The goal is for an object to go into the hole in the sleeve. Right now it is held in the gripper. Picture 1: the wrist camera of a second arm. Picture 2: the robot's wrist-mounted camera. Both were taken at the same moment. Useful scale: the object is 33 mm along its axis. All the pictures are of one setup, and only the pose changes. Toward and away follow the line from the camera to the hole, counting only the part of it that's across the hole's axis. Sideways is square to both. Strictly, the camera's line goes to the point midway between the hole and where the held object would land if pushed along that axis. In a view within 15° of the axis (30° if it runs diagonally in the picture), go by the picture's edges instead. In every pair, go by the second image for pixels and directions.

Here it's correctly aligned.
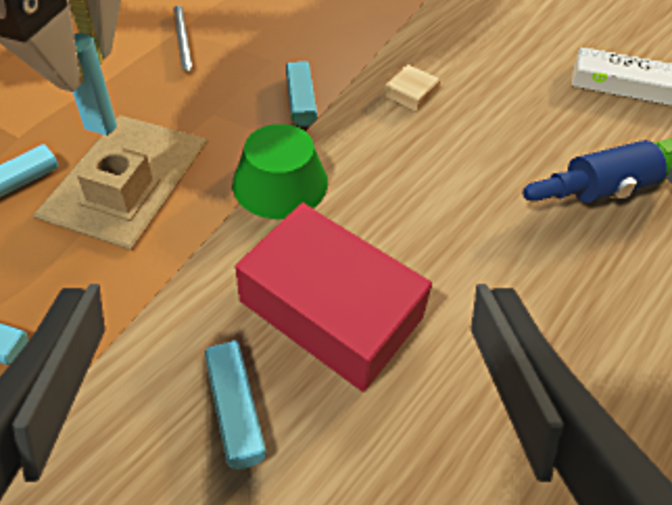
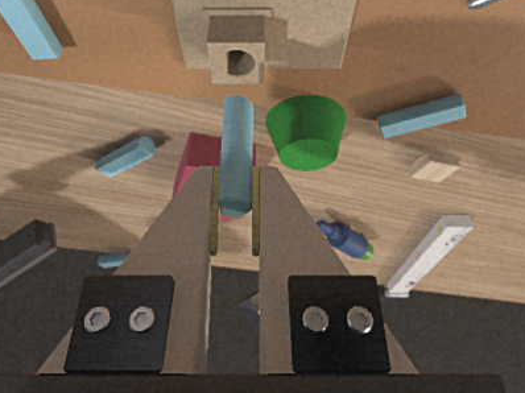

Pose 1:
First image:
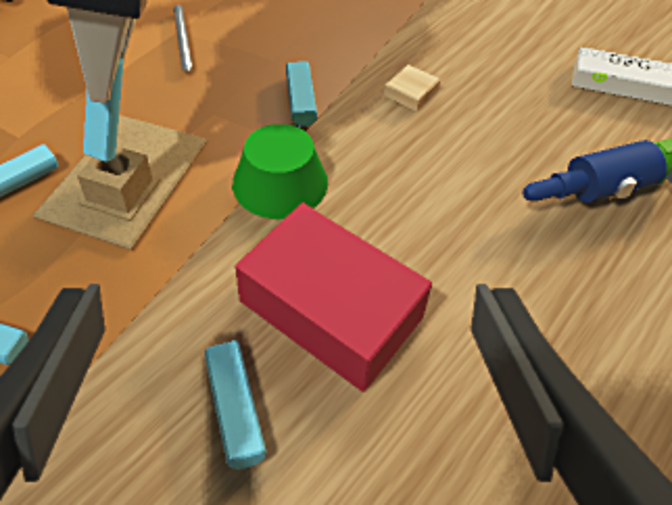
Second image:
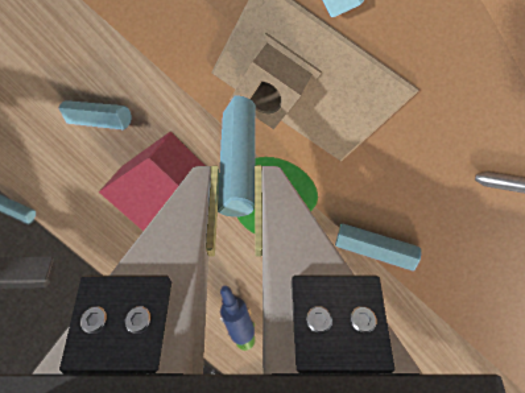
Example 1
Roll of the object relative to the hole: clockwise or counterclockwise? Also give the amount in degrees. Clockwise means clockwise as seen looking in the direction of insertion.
clockwise, 1°
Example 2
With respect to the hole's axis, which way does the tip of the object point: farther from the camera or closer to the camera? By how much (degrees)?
closer, 3°
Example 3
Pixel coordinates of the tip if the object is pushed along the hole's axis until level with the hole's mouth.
[249, 89]

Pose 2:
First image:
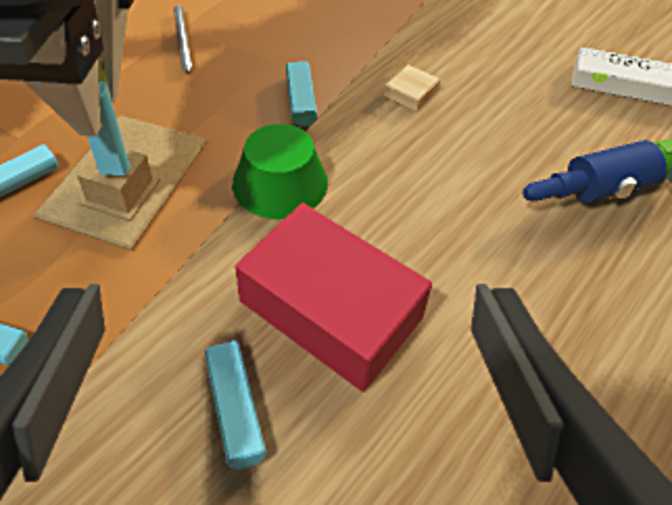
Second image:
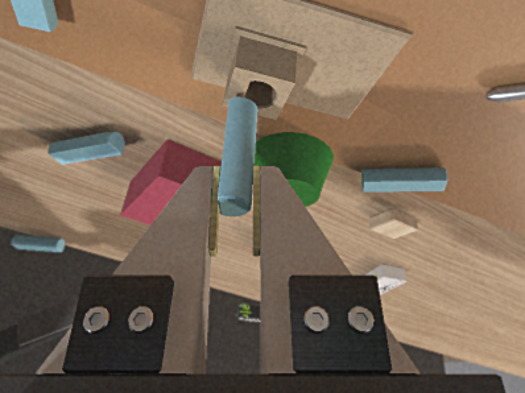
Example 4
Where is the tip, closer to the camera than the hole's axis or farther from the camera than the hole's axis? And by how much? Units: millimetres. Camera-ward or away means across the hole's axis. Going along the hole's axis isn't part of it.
farther, 3 mm
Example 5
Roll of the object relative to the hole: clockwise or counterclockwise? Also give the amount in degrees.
counterclockwise, 16°
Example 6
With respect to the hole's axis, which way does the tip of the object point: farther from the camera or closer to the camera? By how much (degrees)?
farther, 2°
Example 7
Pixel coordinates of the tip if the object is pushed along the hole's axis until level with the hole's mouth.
[241, 101]

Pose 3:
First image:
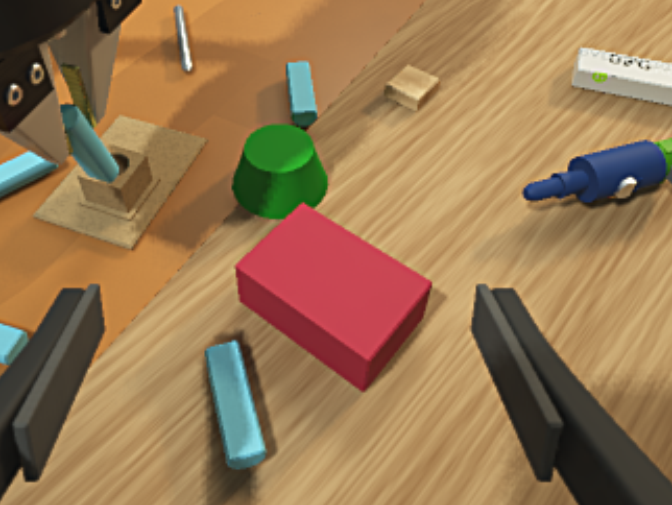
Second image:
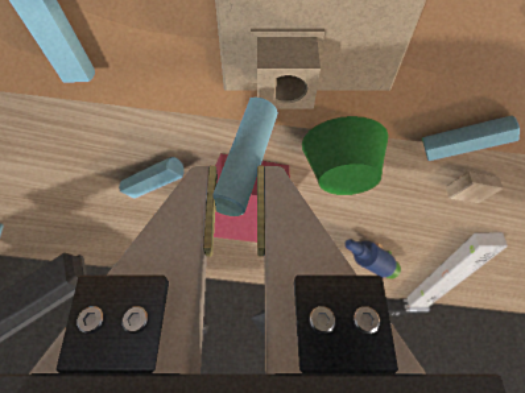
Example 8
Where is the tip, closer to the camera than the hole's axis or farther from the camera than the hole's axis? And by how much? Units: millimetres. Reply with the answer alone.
farther, 2 mm
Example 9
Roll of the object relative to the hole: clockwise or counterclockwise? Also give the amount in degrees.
0°
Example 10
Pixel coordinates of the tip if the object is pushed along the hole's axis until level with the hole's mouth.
[260, 96]
